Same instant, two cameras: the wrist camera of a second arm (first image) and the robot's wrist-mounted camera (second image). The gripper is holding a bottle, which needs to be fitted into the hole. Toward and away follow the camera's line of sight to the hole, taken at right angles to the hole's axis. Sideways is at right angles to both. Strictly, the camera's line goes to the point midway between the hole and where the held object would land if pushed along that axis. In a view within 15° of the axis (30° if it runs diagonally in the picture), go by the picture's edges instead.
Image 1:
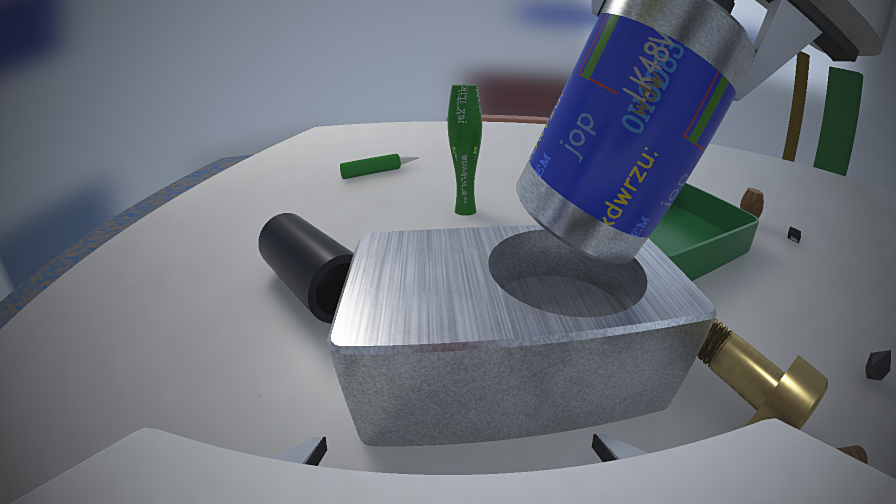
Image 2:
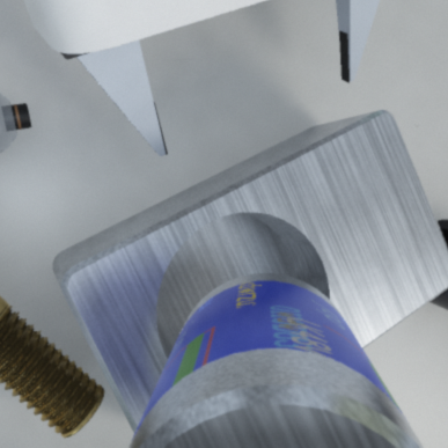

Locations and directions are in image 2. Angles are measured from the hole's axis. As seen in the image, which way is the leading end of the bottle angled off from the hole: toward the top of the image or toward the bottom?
top

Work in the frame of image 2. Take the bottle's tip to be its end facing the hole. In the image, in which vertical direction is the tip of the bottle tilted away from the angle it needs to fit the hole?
Up
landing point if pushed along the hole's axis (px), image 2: (250, 351)
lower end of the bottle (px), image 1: (575, 220)
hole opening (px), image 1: (569, 265)
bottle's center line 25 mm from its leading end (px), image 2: (267, 394)
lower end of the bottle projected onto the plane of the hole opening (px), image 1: (571, 247)

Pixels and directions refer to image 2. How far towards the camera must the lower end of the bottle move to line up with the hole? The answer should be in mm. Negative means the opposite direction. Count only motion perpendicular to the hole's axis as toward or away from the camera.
8.2

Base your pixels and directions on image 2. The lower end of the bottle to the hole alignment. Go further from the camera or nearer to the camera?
nearer
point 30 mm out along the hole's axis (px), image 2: (290, 325)

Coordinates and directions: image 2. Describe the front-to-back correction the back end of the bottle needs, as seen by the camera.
Leaning away from the camera

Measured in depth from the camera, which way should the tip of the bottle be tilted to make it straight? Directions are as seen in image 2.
Toward the camera
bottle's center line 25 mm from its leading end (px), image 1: (607, 166)
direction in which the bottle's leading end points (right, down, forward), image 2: [0.00, 0.00, 1.00]
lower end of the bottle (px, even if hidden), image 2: (265, 361)
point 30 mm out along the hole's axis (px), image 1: (580, 187)
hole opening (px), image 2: (248, 305)

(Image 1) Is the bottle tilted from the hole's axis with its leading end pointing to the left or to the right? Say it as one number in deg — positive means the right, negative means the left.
-23

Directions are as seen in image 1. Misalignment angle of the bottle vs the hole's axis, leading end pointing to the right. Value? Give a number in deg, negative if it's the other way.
-23
